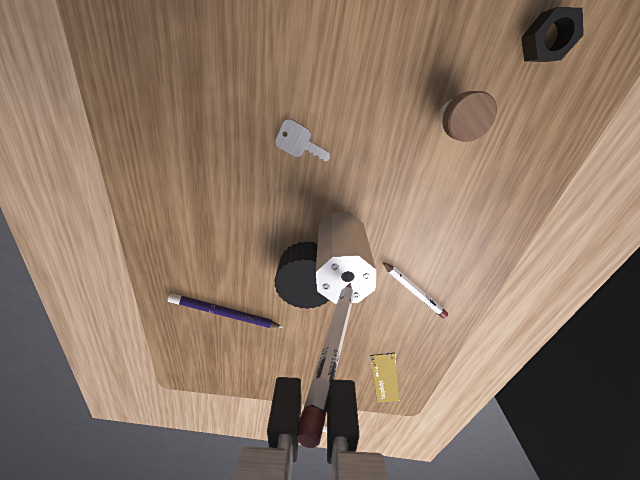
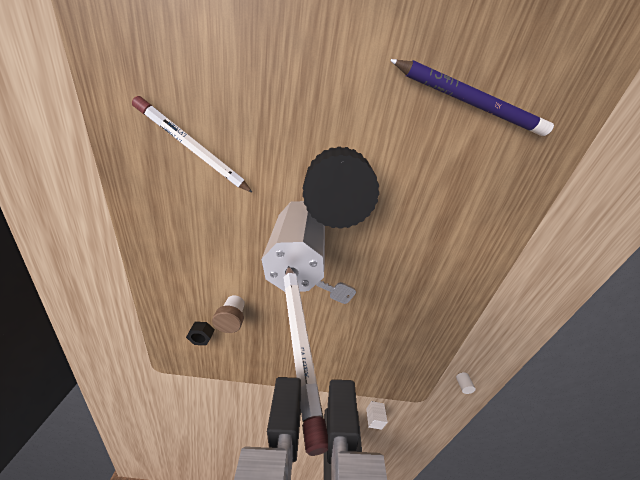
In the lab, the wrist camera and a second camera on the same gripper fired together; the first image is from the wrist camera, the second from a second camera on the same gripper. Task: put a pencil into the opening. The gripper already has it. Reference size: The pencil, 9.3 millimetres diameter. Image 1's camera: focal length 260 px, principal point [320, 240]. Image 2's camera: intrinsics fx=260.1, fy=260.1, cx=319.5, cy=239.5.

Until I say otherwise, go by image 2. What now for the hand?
Tilt the pencil's tail end 14° left and 3° towards the camera, pivoting on its leading end. Shift the pencil 3.1 mm right and 5.2 mm away from the camera. Then slide it straight in.

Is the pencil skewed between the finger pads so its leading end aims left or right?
Left
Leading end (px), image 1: [350, 283]
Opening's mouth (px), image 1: [347, 276]
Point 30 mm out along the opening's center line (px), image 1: [351, 307]
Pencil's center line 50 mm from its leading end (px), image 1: [336, 333]
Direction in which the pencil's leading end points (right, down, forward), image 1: [0.25, -0.39, 0.89]
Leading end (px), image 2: [288, 266]
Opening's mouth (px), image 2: [291, 272]
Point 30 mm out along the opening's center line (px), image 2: [285, 303]
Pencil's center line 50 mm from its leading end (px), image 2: [298, 327]
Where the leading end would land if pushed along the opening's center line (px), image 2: [288, 266]
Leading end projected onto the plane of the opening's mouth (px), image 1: [350, 283]

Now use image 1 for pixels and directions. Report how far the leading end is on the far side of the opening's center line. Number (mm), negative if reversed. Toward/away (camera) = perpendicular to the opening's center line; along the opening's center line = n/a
6.0

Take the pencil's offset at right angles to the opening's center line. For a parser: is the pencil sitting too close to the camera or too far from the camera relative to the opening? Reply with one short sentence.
It is too far from the camera.
